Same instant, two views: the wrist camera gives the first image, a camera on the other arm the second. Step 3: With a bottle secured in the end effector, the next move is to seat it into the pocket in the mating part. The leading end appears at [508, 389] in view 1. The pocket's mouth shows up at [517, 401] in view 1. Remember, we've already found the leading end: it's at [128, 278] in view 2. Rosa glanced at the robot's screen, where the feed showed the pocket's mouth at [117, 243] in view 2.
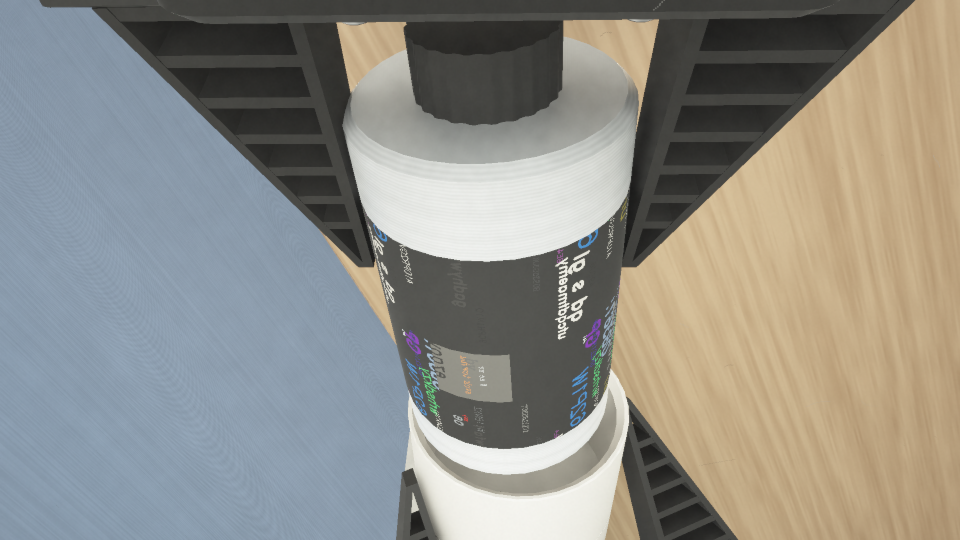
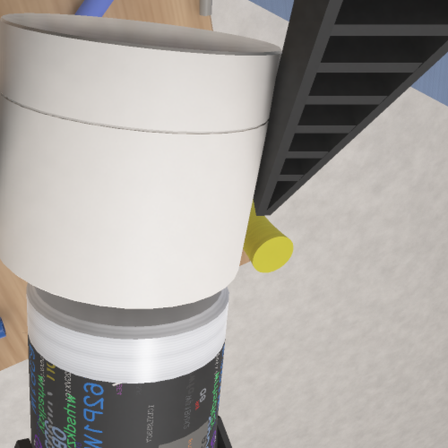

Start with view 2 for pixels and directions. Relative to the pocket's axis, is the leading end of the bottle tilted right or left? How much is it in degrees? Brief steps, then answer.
Leading end at [128, 278]
50 mm back along its center line: [123, 432]
If it were straight, that would be at [110, 425]
The difference has a component of 13.8 px right
At about 3.38 px/mm, that's 13.8 / 3.38 = 4.1 mm
Its back end leans asin(4.1 / 50) = 5° that way, so its leading end points left
=> Left, 5°

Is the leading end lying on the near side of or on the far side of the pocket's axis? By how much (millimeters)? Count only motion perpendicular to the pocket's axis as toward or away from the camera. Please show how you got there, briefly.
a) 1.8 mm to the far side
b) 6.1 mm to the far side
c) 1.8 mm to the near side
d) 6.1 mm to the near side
View 2: leading end at [128, 278], pocket at [117, 243]
View 1: leading end at [508, 389], pocket at [517, 401]
Let g be the gap along the axis, d the offset away from view 2's camera, and s the offset to the right in view 2
s ≈ 3.8 mm
In view 2 it looks 8.7 mm out along the axis: 0.9 g - 0.43 d + 0.01 s = 8.7
In view 1 it looks 3.1 mm out along the axis: 0.64 g + 0.68 d - 0.35 s = 3.1
Solving: g = 8.8 mm, d = -1.8 mm
=> c

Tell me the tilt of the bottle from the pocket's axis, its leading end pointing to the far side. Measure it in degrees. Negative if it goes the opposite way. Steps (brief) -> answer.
Leading end at [128, 278]
50 mm back along its center line: [123, 432]
If it were straight, that would be at [110, 425]
The difference has a component of 5.9 px to the near side
At about 2.47 px/mm, that's 5.9 / 2.47 = 2.4 mm
Its back end leans asin(2.4 / 50) = 3° that way, so its leading end points to the far side
=> 3

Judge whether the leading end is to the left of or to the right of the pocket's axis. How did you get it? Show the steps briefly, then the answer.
Leading end at [128, 278], pocket at [117, 243]
Gap along the axis ≈ 8.8 mm
Pushed straight in, it lands at [131, 248]
Its miss has a component of 14.5 px right
Scale that way ≈ 3.83 px/mm
Offset = 14.5 / 3.83 = 3.8 mm
=> Right
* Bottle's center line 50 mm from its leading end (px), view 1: [499, 254]
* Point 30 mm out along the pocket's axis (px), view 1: [519, 325]
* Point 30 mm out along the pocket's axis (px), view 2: [106, 339]
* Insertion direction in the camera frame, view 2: [0.11, -0.92, -0.37]
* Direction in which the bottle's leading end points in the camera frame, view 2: [0.03, -0.95, -0.32]
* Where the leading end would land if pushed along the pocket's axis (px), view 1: [508, 409]

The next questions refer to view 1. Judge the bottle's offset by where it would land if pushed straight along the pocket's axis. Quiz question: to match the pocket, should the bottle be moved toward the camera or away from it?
Away from it

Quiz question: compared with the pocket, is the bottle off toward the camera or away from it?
Toward it
